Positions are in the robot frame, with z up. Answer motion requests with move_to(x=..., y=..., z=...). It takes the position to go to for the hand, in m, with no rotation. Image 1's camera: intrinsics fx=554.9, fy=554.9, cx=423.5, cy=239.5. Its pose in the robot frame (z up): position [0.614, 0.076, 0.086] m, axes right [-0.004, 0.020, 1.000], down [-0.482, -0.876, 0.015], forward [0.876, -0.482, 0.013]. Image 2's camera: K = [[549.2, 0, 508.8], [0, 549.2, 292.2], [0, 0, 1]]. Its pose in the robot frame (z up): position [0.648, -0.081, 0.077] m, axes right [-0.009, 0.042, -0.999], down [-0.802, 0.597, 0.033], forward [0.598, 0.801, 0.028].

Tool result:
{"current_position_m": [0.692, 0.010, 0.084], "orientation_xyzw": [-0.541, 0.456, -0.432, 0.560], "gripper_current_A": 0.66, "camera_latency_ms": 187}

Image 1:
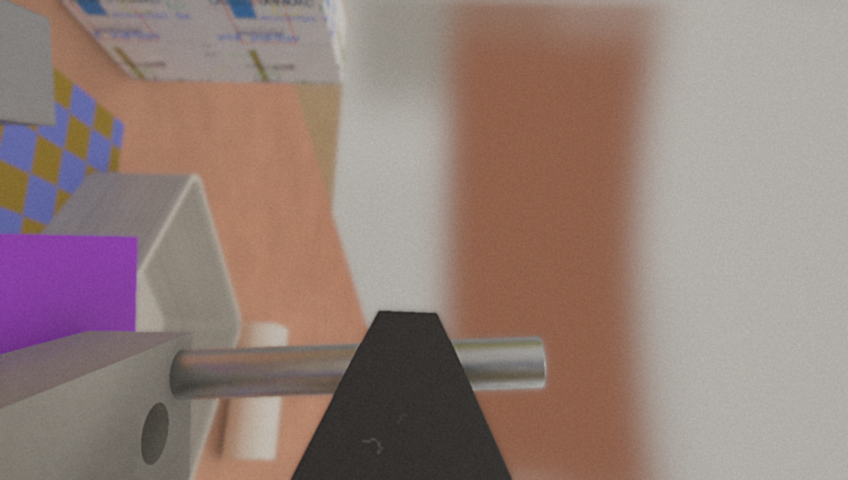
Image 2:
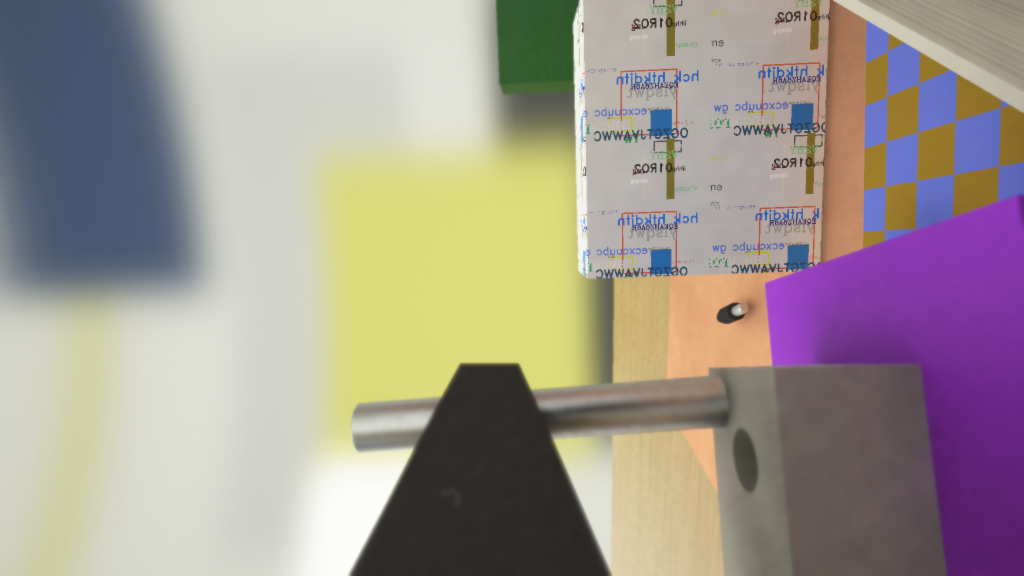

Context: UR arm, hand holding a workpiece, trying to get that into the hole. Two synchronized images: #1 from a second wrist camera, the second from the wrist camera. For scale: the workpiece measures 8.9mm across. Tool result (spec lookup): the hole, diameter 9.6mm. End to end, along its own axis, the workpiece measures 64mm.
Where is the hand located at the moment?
[0.692, 0.010, 0.084]

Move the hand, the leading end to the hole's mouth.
move_to(x=0.681, y=0.008, z=0.083)
